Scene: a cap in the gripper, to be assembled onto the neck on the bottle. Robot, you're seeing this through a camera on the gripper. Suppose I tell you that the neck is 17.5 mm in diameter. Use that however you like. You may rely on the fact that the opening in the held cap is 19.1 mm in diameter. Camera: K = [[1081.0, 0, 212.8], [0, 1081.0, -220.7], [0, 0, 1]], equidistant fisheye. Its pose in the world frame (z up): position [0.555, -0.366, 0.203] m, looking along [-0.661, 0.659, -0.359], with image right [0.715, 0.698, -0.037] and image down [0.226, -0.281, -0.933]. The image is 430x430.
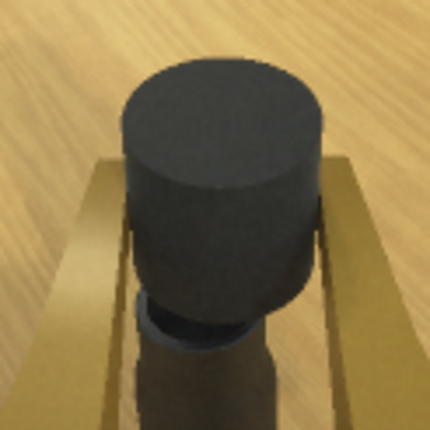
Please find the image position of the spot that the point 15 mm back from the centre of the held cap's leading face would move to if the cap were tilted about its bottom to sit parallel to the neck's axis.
(219, 172)

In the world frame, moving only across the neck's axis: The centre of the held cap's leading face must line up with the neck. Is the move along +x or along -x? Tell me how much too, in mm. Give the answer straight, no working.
2 mm -x

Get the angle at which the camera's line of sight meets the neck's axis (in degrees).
41

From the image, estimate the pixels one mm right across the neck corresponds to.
7.5

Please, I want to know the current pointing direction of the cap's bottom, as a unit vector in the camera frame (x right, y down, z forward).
[0.01, 0.92, 0.39]

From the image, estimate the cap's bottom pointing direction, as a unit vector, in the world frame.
[-0.04, 0.01, -1.00]

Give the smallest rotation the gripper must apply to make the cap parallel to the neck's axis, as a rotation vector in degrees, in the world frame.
[-1, -2, 0]

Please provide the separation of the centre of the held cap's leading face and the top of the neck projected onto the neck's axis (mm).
8

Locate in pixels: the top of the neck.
(199, 302)

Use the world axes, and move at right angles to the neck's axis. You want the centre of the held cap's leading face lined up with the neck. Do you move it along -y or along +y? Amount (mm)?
3 mm -y

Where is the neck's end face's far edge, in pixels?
(197, 256)

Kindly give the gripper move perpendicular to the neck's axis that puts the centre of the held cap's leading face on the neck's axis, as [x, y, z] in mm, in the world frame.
[-1.9, -3.0, 0.0]

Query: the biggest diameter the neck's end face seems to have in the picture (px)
131

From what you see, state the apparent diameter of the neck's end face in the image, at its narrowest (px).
94

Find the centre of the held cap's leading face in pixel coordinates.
(223, 256)

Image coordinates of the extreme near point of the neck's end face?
(202, 351)

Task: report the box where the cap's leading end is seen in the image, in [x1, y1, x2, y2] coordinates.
[133, 194, 313, 324]

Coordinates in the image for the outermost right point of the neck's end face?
(265, 298)

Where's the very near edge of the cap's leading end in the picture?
(228, 325)

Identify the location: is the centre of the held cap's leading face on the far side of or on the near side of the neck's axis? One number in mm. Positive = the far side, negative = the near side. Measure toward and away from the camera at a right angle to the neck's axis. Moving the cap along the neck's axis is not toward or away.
1

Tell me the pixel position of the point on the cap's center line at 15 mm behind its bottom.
(222, 174)
